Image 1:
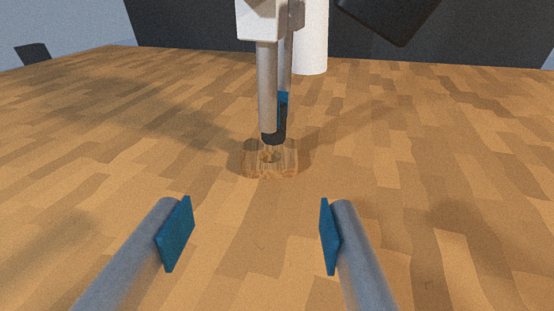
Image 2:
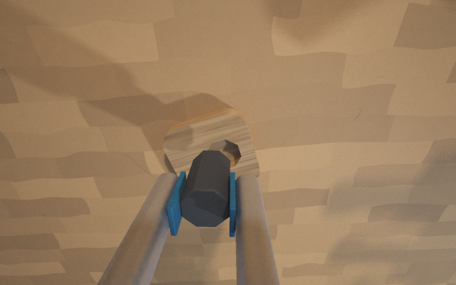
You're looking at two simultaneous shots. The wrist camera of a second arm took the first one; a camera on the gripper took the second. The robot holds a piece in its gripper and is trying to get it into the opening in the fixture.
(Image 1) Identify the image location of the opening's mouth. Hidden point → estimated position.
(270, 156)
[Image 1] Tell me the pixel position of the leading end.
(273, 139)
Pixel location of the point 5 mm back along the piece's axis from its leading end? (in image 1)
(273, 134)
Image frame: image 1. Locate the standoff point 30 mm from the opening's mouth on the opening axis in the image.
(268, 126)
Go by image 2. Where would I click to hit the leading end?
(212, 166)
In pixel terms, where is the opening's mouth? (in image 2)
(223, 155)
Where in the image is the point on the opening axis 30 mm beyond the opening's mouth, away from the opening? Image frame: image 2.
(223, 187)
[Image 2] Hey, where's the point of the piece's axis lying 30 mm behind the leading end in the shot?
(205, 206)
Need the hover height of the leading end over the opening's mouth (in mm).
13.7 mm
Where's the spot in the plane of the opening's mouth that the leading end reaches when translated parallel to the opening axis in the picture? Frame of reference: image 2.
(213, 153)
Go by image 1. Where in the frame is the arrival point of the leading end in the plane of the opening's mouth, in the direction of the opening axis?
(273, 152)
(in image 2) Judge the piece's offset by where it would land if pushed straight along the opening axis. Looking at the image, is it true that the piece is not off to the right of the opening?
Yes
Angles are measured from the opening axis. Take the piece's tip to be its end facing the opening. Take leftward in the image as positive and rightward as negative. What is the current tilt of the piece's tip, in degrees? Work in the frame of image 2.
-2°
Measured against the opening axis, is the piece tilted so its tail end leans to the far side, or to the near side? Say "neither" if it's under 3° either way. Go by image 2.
neither
